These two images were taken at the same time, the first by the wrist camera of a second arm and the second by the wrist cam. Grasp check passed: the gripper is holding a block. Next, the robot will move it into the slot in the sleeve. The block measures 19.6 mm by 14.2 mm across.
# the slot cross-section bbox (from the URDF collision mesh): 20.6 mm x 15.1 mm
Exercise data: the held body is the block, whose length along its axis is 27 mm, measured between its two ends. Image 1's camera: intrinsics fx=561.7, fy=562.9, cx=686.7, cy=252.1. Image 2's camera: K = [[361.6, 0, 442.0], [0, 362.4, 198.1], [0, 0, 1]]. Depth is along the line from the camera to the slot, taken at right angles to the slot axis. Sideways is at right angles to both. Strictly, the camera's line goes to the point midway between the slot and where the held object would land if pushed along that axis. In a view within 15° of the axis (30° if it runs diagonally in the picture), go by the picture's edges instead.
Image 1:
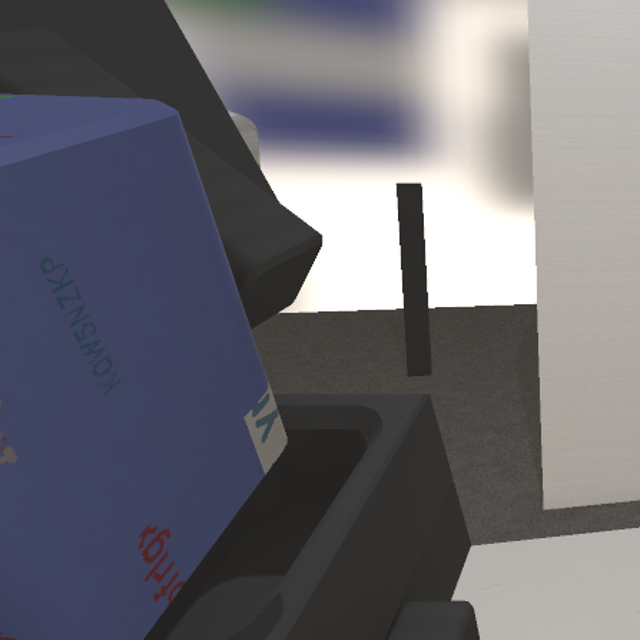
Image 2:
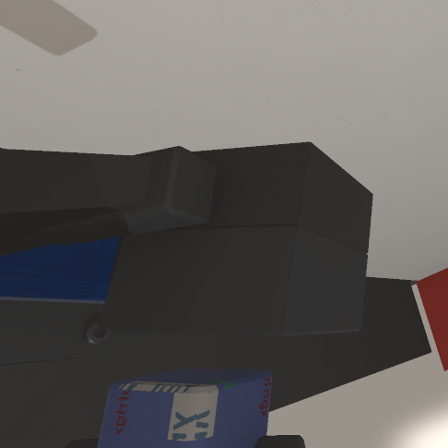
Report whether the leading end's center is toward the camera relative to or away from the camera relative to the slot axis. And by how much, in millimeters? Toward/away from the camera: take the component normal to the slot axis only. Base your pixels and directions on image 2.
away, 6.2 mm

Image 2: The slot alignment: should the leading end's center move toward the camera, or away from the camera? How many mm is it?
toward, 6.2 mm

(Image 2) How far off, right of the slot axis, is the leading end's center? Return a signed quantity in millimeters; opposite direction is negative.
-5.7

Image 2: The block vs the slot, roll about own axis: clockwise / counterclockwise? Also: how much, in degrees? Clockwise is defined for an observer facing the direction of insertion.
counterclockwise, 5°

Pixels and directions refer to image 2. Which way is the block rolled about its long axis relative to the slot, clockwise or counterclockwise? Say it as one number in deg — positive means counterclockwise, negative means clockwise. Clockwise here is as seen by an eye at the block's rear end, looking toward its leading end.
+5

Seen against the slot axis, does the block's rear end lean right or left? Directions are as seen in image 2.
right

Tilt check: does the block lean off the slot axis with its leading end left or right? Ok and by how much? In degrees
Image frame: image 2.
left, 4°

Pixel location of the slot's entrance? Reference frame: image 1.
(228, 504)

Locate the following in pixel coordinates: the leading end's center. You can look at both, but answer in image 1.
(112, 541)

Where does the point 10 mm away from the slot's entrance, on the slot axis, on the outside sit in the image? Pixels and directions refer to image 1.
(179, 416)

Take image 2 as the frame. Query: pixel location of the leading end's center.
(196, 376)

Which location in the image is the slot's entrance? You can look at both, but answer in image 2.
(246, 330)

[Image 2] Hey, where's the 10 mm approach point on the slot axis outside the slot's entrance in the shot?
(233, 402)

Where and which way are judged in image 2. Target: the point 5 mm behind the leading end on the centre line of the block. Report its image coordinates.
(191, 411)

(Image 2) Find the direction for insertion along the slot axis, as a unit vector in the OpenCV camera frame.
[0.02, -0.95, 0.31]

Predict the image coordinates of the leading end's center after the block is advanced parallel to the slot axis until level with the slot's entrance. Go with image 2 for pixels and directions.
(206, 328)

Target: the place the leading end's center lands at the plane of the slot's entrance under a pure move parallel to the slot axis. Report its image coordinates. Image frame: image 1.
(158, 603)

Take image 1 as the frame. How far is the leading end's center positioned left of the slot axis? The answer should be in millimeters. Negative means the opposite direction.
+6.2

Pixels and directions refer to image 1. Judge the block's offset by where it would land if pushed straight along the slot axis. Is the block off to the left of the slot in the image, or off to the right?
It's off to the left.
